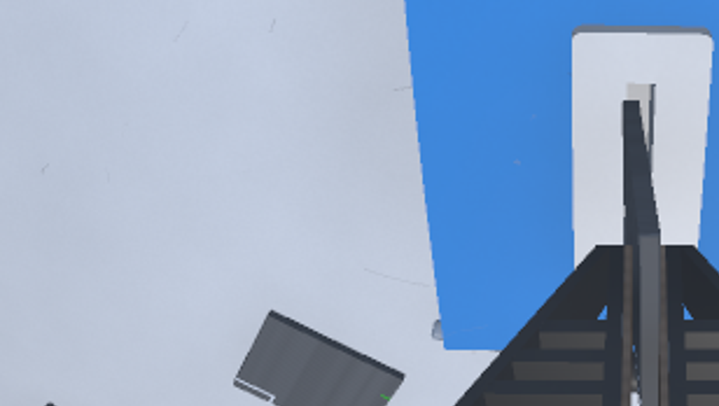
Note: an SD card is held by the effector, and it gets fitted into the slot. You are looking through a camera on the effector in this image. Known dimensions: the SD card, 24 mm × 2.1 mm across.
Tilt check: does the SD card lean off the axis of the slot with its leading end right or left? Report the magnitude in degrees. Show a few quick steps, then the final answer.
Leading end at [631, 183]
30 mm back along its center line: [648, 322]
If it were straight, that would be at [637, 332]
The difference has a component of 11.6 px right
At about 9.5 px/mm, that's 11.6 / 9.5 = 1.2 mm
Its rear end leans asin(1.2 / 30) = 2° that way, so its leading end points left
Final answer: 2° left
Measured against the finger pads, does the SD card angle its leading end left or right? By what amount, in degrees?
4° left
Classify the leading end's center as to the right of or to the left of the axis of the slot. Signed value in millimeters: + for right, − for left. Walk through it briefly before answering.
Leading end at [631, 183], slot at [638, 169]
Gap along the axis ≈ 3.6 mm
Pushed straight in, it lands at [630, 169]
Its miss has a component of 7.6 px left
Scale that way ≈ 7.46 px/mm
Offset = 7.6 / 7.46 = 1.0 mm
Final answer: -1.0
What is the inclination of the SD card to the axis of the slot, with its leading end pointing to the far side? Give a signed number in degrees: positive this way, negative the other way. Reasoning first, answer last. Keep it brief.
Leading end at [631, 183]
30 mm back along its center line: [648, 322]
If it were straight, that would be at [637, 332]
The difference has a component of 9.7 px to the near side
At about 7.24 px/mm, that's 9.7 / 7.24 = 1.3 mm
Its rear end leans asin(1.3 / 30) = 2° that way, so its leading end points to the far side
Final answer: 2
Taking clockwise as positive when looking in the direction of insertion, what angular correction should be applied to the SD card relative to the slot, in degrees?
2°
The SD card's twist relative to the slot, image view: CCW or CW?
CCW
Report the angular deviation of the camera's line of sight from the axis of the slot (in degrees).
31
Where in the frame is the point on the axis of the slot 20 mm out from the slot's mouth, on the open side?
[643, 256]
